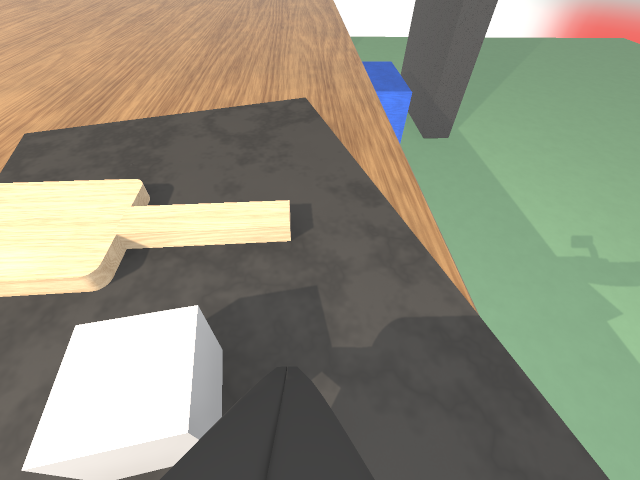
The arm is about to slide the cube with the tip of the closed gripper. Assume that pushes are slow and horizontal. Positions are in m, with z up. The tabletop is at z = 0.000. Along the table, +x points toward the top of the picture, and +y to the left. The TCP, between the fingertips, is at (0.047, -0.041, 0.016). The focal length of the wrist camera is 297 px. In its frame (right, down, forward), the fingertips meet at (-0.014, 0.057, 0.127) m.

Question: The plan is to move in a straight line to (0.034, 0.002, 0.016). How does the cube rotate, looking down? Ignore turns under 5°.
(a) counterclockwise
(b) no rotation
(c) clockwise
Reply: c

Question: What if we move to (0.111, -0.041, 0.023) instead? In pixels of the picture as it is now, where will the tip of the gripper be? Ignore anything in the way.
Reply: (295, 247)

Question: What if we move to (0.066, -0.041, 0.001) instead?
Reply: (292, 343)

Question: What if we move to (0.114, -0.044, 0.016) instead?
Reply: (301, 251)

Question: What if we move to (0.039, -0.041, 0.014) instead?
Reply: (286, 392)
